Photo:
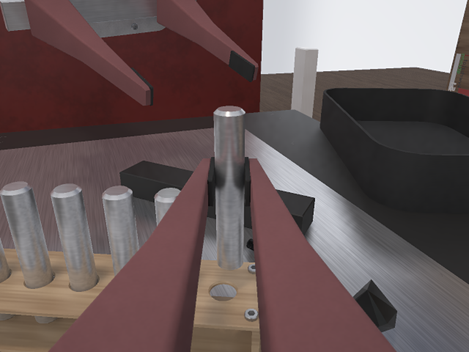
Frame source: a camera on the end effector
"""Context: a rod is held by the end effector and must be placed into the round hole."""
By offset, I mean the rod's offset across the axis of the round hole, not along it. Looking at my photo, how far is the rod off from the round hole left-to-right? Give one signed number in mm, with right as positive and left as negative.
+3 mm

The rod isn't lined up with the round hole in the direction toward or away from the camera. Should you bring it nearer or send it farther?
Nearer

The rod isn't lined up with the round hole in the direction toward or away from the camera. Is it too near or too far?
Too far
